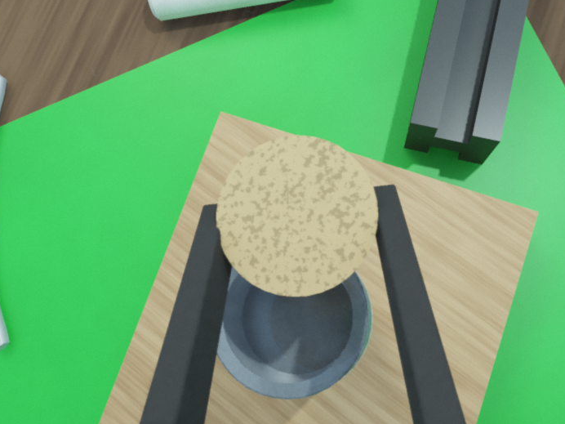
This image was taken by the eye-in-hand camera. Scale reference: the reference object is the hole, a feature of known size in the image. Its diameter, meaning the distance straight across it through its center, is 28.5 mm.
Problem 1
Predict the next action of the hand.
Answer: Tilt the gripped part's rear end 2° right, pivoting on its leading end. Shift the gripped part 5.3 mm left and 18.2 mm down in the image. Then push it straight in.
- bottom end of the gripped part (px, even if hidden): x=310, y=230
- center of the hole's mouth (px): x=287, y=315
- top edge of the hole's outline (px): x=287, y=250
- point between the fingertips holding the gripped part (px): x=301, y=217
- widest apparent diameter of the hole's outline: 133 px
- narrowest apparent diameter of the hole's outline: 129 px
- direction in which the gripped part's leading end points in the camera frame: [0.13, 0.17, 0.98]
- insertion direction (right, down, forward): [0.09, 0.19, 0.98]
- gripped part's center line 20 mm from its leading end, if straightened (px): x=302, y=214
